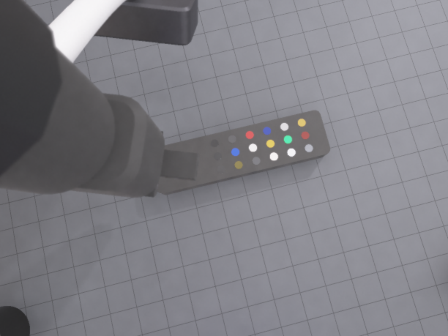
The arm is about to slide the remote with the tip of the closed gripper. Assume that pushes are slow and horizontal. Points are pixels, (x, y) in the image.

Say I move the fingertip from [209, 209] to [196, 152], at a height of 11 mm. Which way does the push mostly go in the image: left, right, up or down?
up

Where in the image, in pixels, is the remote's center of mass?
[239, 152]

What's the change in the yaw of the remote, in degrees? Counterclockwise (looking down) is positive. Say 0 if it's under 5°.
-23
